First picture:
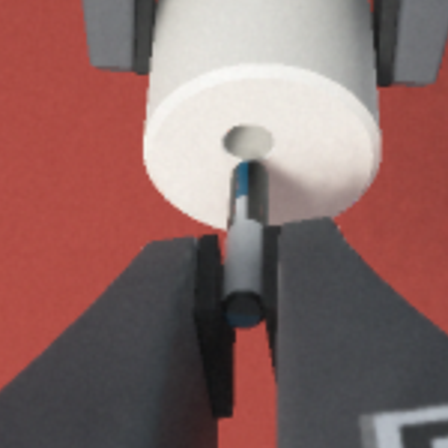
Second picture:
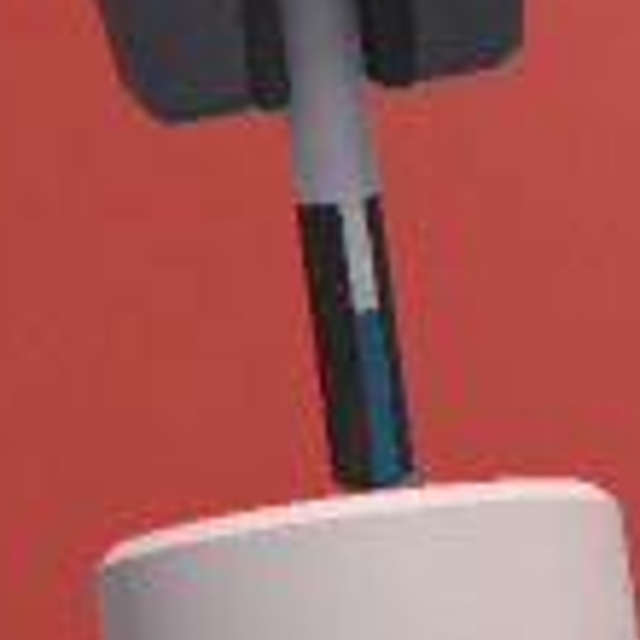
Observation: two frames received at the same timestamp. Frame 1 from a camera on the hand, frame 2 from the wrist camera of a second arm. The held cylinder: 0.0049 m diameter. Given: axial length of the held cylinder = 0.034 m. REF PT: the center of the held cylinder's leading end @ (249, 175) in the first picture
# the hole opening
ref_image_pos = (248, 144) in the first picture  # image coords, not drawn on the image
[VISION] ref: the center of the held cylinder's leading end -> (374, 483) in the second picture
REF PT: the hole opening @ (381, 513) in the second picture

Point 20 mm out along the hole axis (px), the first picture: (246, 264)
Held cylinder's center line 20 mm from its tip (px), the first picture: (246, 250)
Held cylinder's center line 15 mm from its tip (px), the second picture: (341, 230)
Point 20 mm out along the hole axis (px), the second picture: (336, 171)
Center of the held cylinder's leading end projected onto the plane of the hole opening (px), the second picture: (379, 519)
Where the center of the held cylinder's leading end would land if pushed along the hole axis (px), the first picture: (250, 163)
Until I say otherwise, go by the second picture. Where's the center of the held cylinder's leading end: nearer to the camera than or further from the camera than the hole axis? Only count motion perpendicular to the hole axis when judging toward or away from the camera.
Further
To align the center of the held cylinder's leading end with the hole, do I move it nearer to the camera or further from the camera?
Nearer
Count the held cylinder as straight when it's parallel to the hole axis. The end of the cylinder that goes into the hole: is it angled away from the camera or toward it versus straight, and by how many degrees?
Away from the camera, 20°
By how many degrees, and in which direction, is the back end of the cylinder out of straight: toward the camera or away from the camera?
20°, toward the camera
